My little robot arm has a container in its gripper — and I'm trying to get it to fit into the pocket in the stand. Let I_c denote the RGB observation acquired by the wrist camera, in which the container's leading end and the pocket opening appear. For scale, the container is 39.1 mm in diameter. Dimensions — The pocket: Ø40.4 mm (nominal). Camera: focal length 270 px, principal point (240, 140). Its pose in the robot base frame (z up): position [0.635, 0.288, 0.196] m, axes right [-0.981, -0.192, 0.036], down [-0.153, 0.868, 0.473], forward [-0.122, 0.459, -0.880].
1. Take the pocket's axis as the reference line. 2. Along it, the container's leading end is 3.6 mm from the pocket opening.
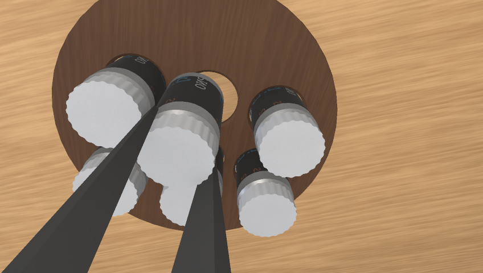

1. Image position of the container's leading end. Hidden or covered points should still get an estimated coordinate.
(195, 99)

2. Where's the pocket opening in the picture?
(209, 101)

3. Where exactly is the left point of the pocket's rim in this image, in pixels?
(180, 93)

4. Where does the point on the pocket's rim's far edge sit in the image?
(202, 126)

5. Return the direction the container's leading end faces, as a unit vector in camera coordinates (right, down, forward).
[0.00, -0.56, 0.83]

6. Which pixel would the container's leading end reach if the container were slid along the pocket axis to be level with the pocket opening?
(195, 97)

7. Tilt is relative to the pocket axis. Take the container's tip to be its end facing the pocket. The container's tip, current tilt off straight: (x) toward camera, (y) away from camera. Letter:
x

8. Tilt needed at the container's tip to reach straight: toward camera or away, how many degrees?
Away, 5.9°

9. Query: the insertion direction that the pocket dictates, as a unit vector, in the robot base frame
[0.00, 0.00, -1.00]

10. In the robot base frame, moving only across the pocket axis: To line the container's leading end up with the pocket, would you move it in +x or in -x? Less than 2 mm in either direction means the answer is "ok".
-x

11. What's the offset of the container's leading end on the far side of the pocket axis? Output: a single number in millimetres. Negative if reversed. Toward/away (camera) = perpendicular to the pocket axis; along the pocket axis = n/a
0.0

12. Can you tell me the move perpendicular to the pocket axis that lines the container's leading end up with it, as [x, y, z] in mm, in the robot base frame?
[-9.4, 1.1, 0.0]
